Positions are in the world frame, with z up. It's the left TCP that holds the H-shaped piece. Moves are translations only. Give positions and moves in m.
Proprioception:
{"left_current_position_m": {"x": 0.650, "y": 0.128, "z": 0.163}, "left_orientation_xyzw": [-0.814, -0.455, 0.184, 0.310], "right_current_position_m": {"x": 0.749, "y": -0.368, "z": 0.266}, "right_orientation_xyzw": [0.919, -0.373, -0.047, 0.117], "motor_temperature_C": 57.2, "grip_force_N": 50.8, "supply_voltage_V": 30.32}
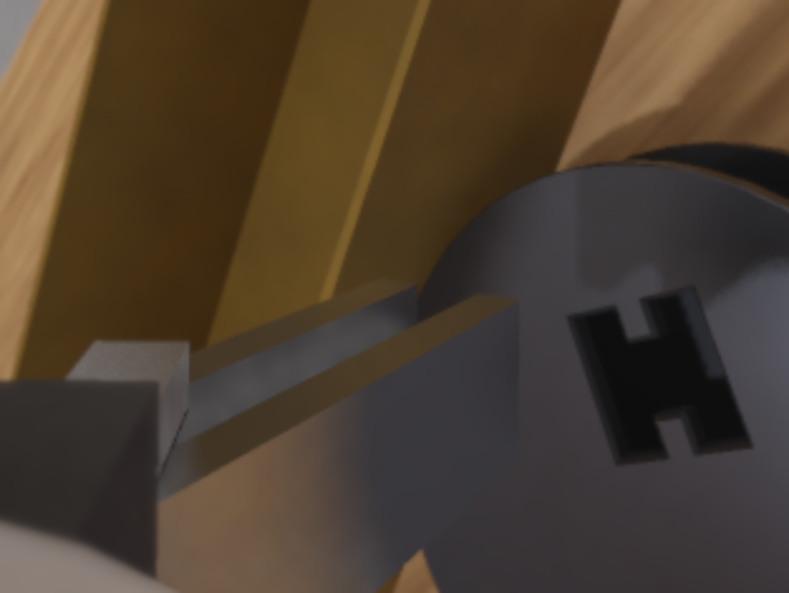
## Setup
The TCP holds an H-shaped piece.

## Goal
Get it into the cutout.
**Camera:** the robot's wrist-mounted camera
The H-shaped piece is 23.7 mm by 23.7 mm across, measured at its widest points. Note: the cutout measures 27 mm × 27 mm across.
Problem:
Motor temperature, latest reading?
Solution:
57.2 C

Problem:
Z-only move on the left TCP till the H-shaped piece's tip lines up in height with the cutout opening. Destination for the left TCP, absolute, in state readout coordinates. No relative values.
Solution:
{"x": 0.650, "y": 0.128, "z": 0.108}

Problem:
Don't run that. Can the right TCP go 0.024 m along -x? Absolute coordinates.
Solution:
{"x": 0.725, "y": -0.368, "z": 0.266}
